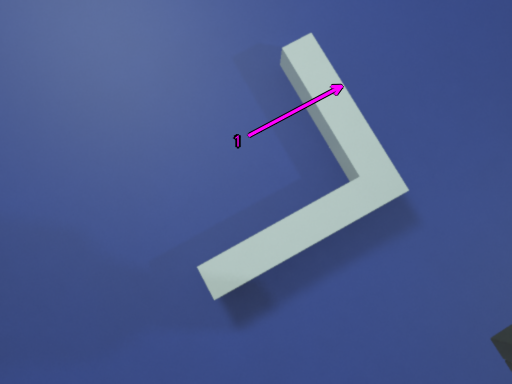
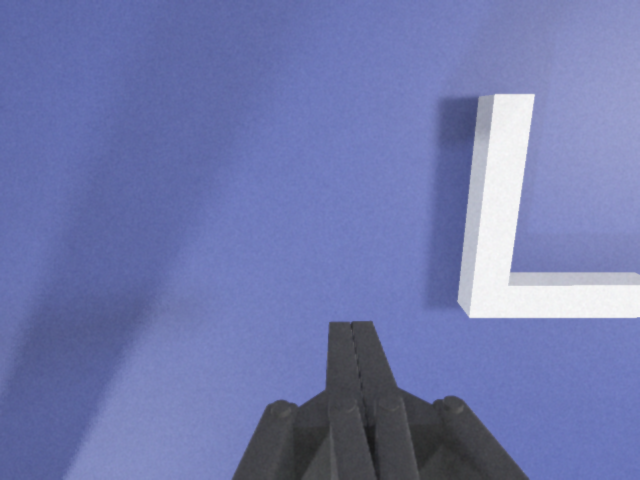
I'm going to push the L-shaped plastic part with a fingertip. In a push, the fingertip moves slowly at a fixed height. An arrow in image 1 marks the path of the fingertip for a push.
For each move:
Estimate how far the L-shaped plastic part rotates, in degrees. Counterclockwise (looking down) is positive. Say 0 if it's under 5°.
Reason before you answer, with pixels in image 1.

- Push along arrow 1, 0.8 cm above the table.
Center of mass: (314, 177)
Path: (249, 135) to (341, 86)
Looking along the push, its line passes 3.2 cm left of the center of mass.
Pushing on the left turns it clockwise.
Answer: -18
